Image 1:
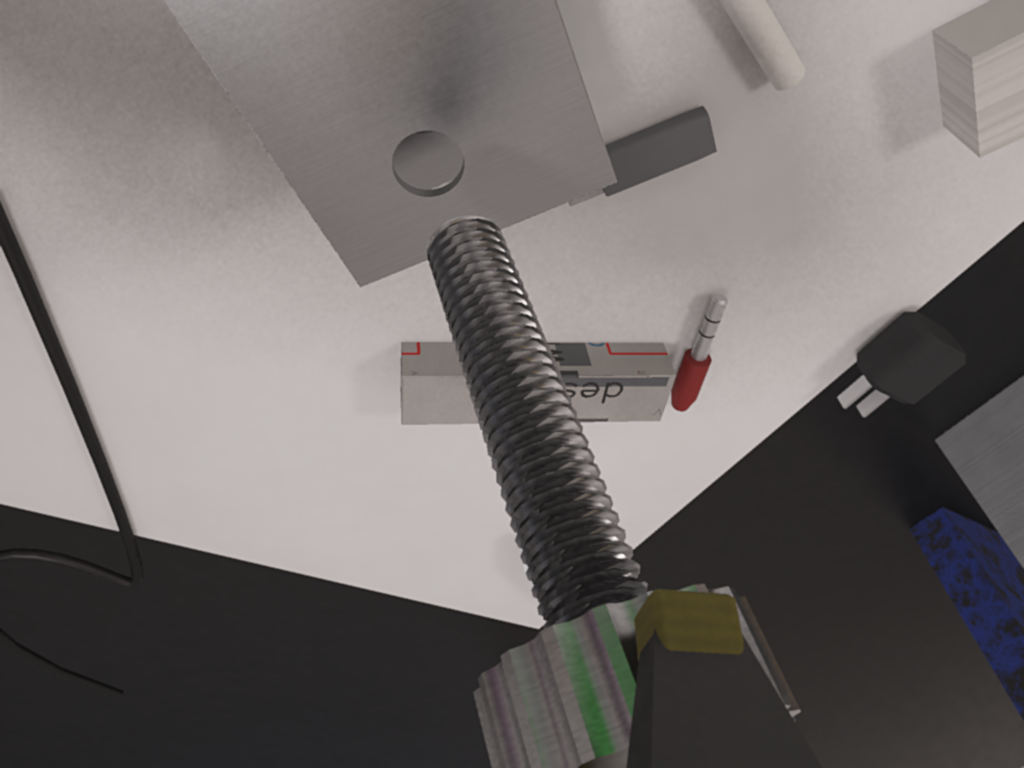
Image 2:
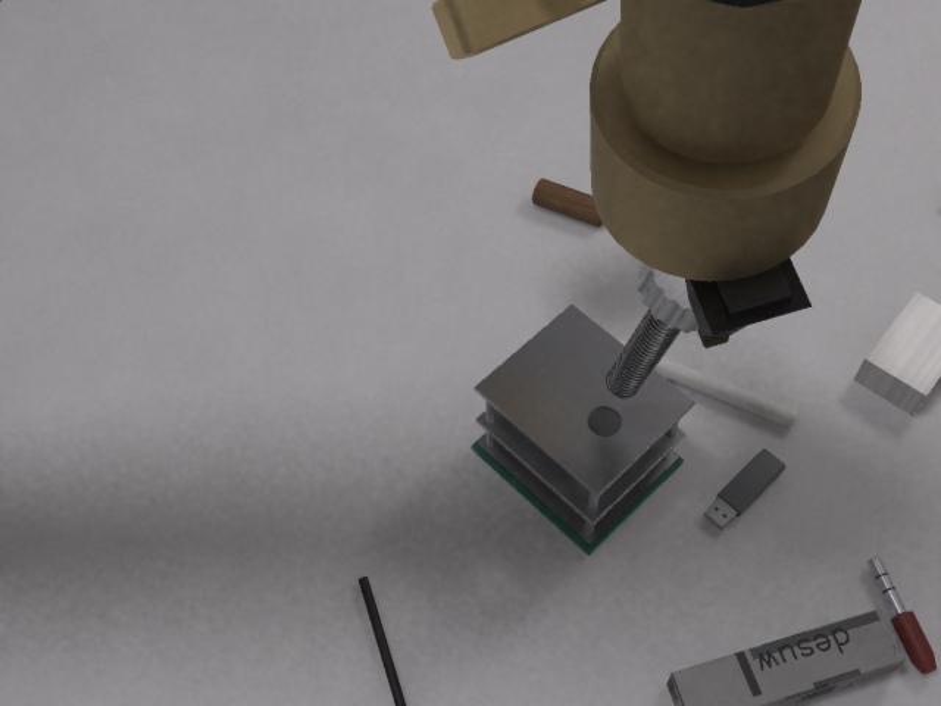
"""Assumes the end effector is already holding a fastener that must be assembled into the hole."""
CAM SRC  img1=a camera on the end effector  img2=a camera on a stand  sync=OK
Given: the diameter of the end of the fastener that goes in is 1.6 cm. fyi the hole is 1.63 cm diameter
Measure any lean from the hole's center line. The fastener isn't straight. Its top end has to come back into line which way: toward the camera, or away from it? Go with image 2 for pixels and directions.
away
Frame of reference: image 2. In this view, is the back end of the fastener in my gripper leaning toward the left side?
No
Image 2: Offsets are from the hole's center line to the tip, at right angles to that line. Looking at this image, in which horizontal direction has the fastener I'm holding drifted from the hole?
To the right.
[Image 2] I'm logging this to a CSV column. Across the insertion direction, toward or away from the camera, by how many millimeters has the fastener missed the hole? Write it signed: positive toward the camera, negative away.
-2.6
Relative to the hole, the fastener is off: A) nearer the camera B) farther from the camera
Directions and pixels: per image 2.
B
